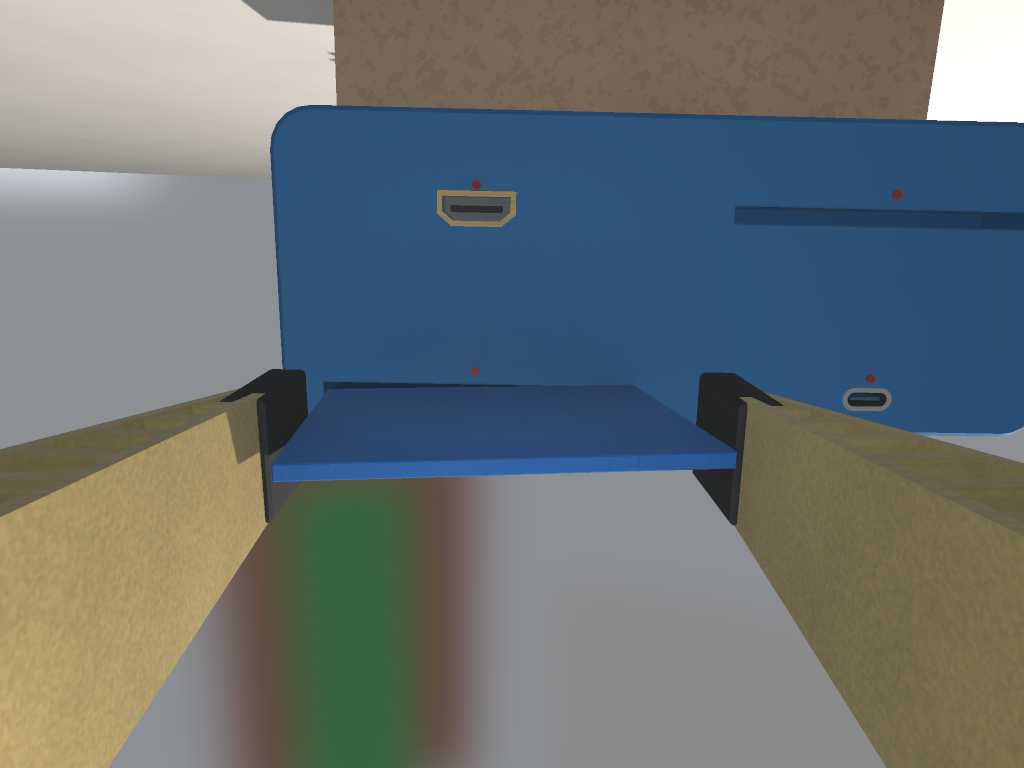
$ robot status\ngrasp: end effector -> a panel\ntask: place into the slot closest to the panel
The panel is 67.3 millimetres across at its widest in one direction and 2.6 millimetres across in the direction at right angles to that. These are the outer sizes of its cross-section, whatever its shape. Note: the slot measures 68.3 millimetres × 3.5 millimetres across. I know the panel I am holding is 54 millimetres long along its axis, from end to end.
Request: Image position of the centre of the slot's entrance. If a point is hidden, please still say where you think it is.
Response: (474, 392)
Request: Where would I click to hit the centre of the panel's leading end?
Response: (484, 392)
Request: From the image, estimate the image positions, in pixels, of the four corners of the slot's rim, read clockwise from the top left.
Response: (323, 382), (625, 387), (624, 402), (324, 397)
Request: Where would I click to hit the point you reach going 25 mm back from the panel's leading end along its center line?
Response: (494, 418)
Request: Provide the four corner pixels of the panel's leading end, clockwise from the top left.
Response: (330, 388), (631, 384), (631, 395), (330, 400)
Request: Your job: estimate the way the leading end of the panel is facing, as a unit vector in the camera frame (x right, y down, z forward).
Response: [-0.11, -0.18, 0.98]
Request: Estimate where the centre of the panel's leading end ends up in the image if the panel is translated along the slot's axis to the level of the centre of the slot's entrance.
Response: (485, 388)
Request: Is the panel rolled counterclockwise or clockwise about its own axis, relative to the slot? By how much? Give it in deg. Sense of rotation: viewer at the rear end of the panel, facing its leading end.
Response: 1 degree counterclockwise
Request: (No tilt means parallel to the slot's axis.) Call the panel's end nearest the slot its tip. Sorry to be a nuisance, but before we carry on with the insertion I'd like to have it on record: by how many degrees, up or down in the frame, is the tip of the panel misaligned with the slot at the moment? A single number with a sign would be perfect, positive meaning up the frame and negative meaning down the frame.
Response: -3°
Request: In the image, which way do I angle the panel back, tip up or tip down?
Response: Tip up
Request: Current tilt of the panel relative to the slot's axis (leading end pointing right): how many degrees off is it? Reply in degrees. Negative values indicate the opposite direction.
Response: -6
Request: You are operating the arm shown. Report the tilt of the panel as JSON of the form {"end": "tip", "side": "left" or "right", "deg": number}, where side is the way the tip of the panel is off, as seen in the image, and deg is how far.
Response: {"end": "tip", "side": "left", "deg": 6}
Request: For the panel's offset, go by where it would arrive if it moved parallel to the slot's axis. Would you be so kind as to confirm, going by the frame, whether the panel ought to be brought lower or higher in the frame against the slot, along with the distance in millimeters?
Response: Lower, 0.9 mm
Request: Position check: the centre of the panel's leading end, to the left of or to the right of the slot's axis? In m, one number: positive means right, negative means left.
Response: 0.0024
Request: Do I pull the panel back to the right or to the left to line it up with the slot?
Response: left
